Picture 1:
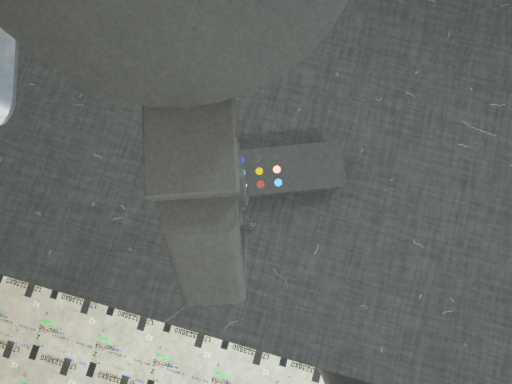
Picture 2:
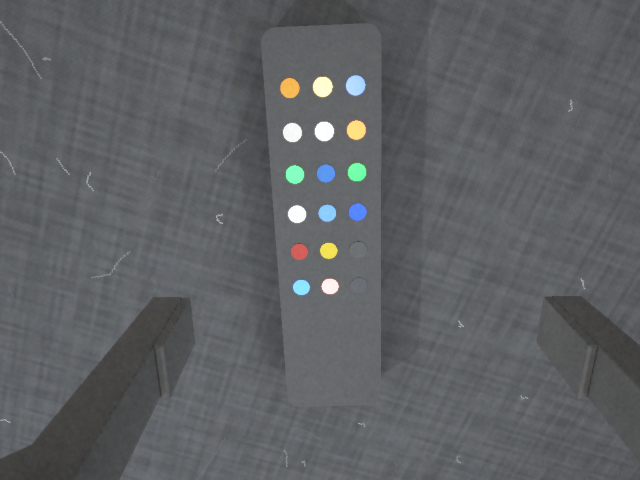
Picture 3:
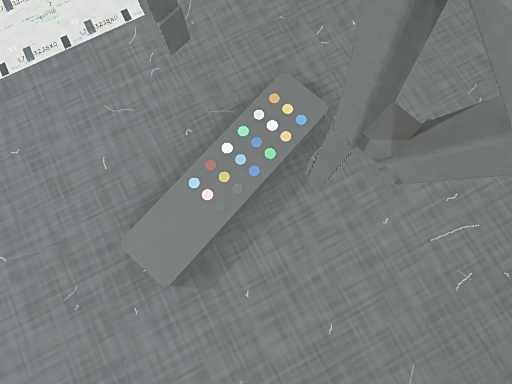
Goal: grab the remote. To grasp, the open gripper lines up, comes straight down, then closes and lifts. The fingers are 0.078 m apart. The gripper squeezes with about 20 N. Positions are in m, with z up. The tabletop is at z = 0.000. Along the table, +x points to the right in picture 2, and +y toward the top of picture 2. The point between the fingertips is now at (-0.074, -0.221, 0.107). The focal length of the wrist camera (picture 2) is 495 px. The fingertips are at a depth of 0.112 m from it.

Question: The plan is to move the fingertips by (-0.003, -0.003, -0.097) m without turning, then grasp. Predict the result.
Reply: It's held firmly, and lifts cleanly.

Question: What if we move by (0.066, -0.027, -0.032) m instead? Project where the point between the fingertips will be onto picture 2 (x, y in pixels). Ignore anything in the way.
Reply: (570, 346)

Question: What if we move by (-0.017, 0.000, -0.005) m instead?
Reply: (293, 310)

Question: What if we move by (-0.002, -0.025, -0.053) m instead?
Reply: (345, 308)
